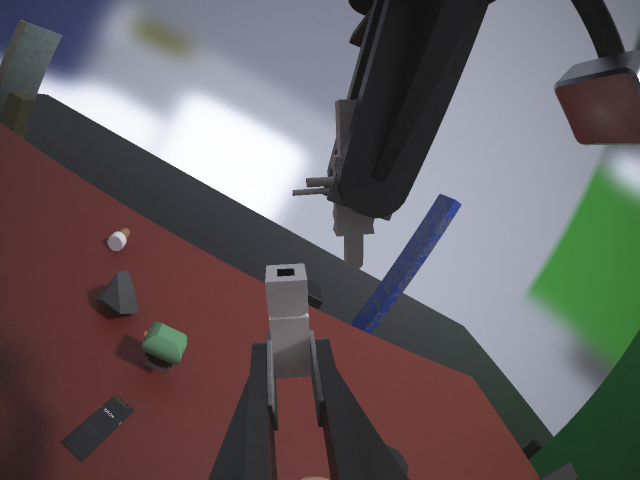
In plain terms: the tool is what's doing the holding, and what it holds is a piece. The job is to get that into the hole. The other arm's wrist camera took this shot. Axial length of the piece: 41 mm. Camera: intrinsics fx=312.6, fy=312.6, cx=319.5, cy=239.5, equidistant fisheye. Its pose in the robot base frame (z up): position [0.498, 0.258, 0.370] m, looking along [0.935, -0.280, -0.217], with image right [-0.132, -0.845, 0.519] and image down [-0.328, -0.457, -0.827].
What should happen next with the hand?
Shift the piece 18.4 mm to the left and 5.9 mm further from the camera. Then push it straight in.

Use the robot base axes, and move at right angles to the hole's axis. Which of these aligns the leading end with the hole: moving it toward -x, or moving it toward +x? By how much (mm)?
+x, 8.1 mm

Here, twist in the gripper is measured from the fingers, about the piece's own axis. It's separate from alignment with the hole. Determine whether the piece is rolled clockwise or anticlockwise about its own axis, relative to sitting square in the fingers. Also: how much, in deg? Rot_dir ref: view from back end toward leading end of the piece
Unclear from this view: probably between 15.0° clockwise and 15.0° anticlockwise. A closer look or another angle would help.

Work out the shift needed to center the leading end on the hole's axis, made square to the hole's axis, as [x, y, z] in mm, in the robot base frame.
[8.1, 14.8, -9.4]

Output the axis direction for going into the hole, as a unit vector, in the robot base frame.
[-0.01, -0.53, -0.85]

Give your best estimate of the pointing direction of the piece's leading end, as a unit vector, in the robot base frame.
[0.02, -0.56, -0.83]

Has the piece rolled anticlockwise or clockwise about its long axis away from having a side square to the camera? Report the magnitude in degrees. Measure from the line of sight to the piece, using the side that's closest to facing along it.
Hard to tell from this view: probably between 14.0° clockwise and 16.0° anticlockwise. I'd look again from closer, or from another side.
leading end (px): (353, 266)
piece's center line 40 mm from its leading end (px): (350, 106)
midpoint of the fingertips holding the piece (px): (354, 207)
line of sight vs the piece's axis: 64.3°
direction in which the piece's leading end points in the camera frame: [0.04, 0.93, 0.35]
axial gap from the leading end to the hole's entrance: 4.0 mm
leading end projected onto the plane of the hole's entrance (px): (353, 280)
